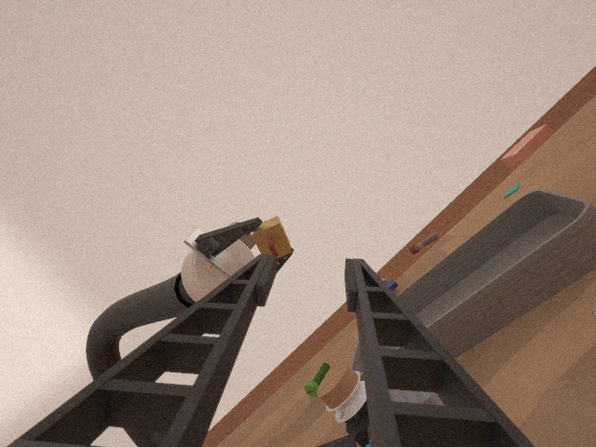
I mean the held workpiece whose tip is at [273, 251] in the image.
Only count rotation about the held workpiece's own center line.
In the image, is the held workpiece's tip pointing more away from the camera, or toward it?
toward

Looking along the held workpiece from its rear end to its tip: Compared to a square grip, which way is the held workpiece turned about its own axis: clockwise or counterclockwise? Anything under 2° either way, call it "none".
counterclockwise

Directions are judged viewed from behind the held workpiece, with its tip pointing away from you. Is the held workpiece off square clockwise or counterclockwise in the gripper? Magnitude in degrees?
22.6° counterclockwise
